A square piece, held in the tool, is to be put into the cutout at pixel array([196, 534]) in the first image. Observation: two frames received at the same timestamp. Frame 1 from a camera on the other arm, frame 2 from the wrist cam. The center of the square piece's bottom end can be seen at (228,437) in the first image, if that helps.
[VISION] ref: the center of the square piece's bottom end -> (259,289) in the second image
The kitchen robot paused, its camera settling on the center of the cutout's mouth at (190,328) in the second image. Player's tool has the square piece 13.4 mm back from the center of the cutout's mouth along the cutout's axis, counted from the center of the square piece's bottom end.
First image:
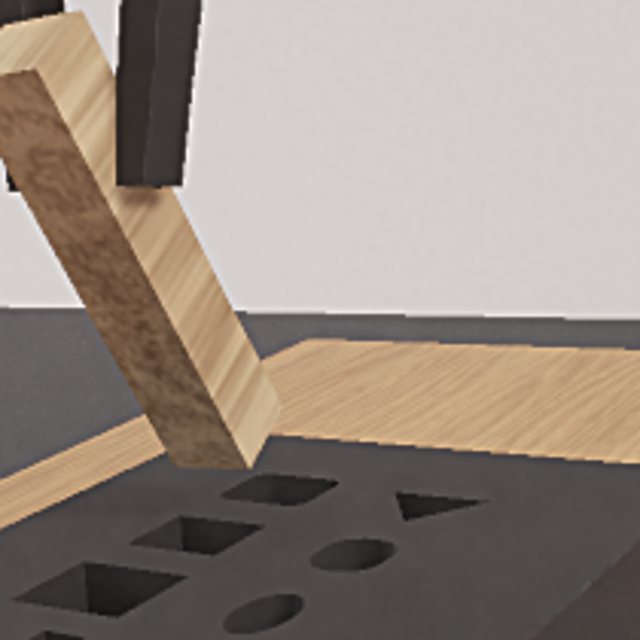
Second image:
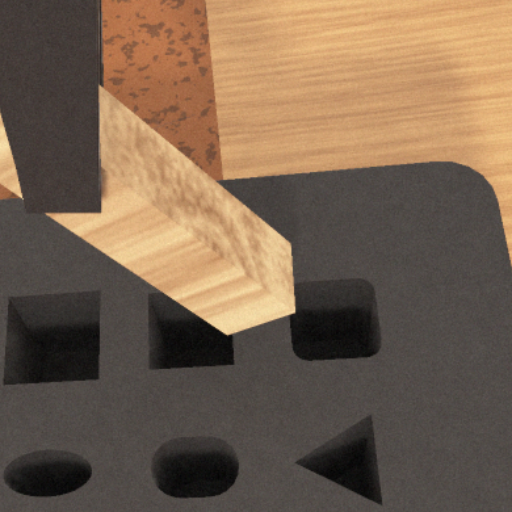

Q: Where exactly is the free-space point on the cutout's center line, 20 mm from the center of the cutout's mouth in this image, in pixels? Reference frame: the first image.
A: (188,422)

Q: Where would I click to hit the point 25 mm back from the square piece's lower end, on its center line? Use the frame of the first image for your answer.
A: (172,332)

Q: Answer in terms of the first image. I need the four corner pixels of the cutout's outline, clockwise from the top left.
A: (125,544), (180,515), (266,525), (214,555)

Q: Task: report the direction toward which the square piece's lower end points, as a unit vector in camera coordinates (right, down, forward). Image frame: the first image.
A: [0.45, 0.73, 0.52]

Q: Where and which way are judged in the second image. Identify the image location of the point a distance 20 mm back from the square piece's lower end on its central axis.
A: (198,244)

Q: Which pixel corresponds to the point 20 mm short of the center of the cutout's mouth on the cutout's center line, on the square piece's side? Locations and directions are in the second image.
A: (179,286)

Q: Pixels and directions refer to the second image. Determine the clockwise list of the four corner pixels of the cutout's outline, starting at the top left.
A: (148,293), (230,287), (234,364), (148,369)

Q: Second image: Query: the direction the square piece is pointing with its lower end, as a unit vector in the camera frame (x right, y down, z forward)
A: [0.64, 0.43, 0.63]

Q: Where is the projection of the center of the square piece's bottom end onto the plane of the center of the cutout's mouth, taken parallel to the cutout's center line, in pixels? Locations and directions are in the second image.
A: (261,317)

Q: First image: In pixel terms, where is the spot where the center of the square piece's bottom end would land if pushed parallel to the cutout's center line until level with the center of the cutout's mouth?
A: (233,510)

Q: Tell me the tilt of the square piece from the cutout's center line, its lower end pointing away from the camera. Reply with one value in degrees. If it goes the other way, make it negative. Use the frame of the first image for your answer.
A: 24

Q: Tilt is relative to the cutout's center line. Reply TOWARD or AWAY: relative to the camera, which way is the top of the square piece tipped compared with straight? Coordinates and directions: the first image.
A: TOWARD

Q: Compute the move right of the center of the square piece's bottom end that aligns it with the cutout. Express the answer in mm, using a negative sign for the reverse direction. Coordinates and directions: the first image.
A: -6.8

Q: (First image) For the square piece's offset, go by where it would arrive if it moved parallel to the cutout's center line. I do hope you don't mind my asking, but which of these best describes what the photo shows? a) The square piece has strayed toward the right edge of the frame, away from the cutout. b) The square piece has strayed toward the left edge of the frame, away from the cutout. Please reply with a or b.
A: a

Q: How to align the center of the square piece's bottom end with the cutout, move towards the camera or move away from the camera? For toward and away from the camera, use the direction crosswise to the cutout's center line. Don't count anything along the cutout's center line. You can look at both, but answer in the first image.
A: Towards

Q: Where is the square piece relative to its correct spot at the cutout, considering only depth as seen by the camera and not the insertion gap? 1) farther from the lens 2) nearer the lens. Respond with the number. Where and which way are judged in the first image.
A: 1

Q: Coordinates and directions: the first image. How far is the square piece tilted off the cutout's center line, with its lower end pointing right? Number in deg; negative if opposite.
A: 20

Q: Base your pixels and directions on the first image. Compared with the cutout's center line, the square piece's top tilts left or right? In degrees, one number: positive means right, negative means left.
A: -20

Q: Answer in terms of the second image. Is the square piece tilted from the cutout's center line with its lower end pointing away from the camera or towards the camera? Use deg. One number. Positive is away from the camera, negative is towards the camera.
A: -9

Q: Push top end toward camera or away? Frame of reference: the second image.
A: toward

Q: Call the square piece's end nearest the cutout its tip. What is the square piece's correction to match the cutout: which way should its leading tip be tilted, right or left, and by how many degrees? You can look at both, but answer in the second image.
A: Left, 29 degrees

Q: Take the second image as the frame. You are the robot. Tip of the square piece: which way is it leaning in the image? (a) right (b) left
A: a
